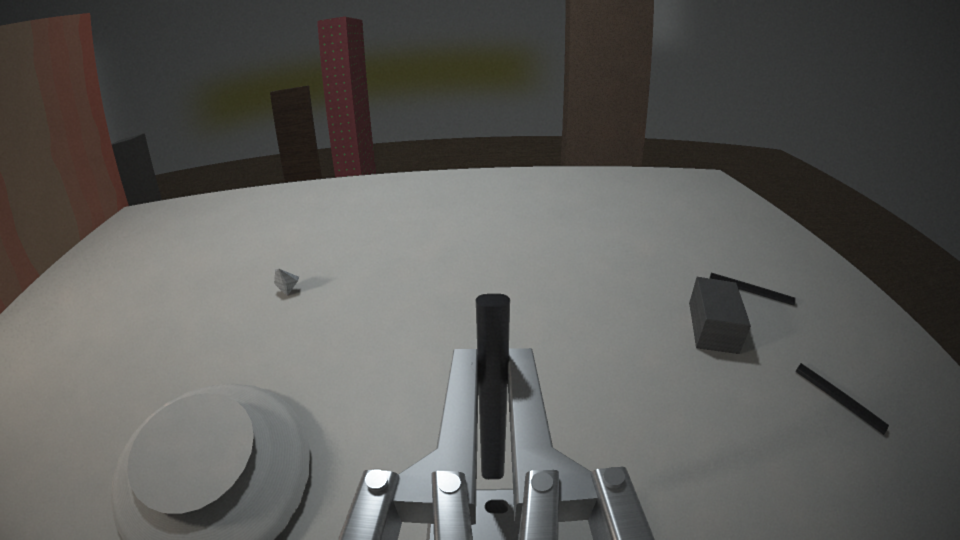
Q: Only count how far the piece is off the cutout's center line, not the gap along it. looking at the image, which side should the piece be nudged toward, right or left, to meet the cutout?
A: right

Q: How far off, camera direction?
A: 7.6 mm too far from the camera.
